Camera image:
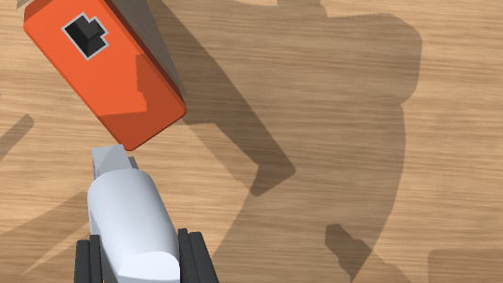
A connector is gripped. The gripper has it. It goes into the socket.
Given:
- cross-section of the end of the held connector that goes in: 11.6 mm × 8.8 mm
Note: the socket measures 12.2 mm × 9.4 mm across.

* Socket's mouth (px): [85, 36]
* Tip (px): [108, 169]
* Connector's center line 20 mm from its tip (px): [127, 222]
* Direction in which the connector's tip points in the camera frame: [-0.13, -0.43, 0.90]
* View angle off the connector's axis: 32°
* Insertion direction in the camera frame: [-0.03, -0.42, 0.91]
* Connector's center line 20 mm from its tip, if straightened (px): [117, 221]
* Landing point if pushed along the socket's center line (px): [87, 39]
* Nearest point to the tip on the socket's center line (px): [105, 166]
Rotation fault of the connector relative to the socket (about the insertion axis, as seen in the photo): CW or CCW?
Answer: CW
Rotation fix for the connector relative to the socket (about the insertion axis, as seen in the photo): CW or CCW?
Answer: CCW
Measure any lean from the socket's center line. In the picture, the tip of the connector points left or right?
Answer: left
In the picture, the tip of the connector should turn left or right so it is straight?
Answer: right
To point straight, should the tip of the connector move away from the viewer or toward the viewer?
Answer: away
